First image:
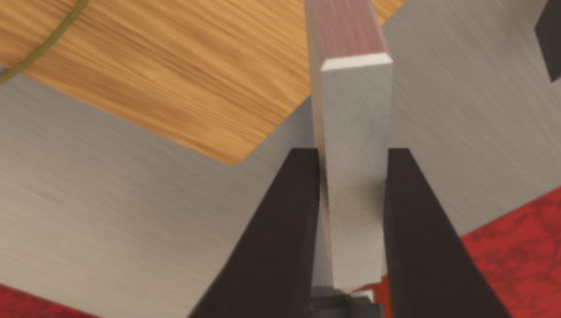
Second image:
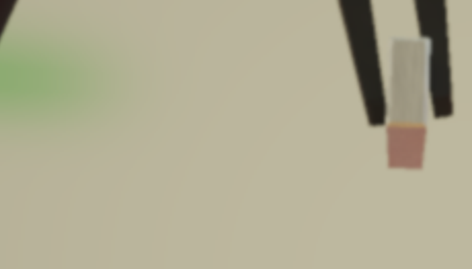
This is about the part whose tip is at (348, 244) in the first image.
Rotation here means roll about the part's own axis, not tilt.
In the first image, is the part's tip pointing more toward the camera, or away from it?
away
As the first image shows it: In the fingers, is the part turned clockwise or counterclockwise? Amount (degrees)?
counterclockwise, 10 degrees
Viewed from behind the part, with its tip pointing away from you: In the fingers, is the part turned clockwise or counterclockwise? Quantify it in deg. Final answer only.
counterclockwise, 10 degrees
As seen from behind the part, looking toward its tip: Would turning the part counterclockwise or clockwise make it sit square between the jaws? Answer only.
clockwise
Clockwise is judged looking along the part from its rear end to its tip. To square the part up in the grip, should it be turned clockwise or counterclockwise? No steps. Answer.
clockwise
